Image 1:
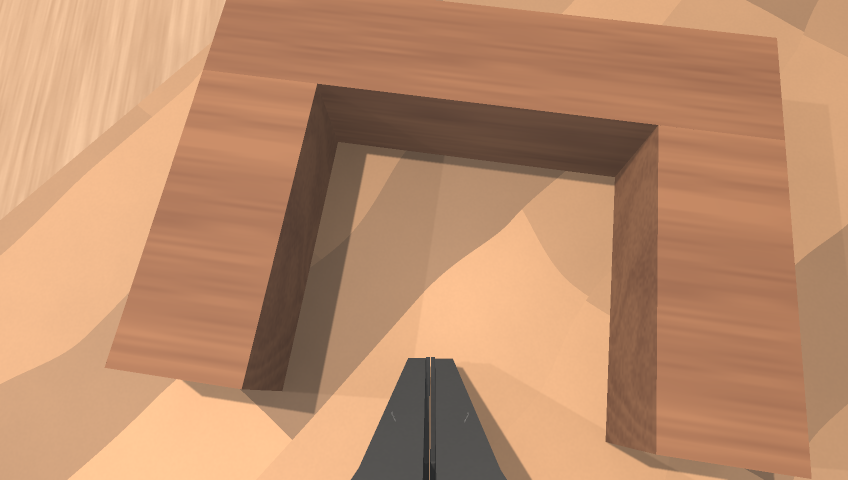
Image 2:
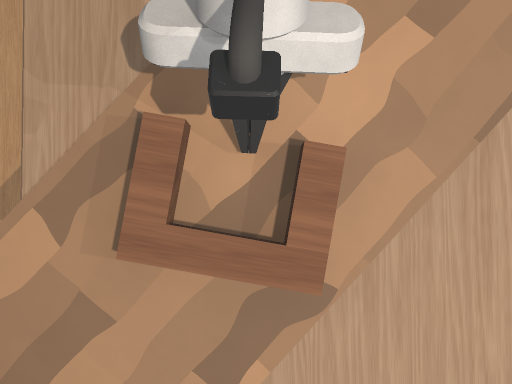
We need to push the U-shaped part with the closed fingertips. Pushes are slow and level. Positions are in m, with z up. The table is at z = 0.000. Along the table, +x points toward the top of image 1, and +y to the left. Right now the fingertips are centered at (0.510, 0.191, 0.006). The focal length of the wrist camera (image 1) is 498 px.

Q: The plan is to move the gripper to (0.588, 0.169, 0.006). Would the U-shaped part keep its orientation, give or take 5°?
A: Yes

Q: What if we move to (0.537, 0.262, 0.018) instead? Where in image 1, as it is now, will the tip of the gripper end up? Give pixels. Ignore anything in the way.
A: (128, 246)

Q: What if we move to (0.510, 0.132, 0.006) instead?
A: (675, 367)

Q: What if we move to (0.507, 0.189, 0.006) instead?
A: (438, 379)
